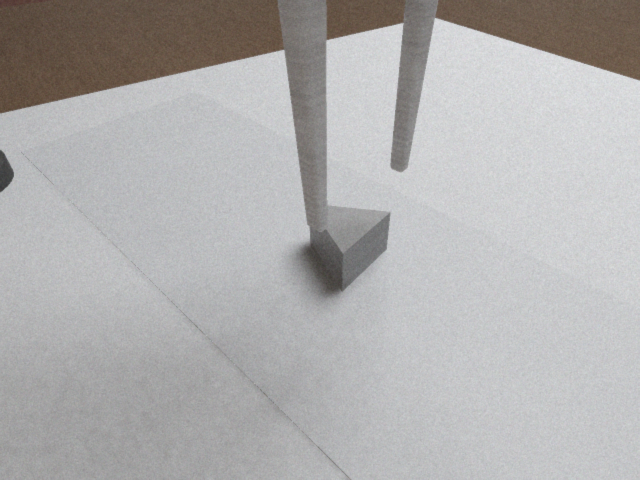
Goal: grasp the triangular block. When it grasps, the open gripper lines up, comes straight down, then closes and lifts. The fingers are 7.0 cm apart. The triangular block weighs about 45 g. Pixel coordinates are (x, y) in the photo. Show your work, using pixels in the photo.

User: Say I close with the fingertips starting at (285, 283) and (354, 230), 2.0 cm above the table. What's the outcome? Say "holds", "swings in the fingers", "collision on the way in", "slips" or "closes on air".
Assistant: Way in: a finger hits the triangular block at (360, 214).
Answer: collision on the way in
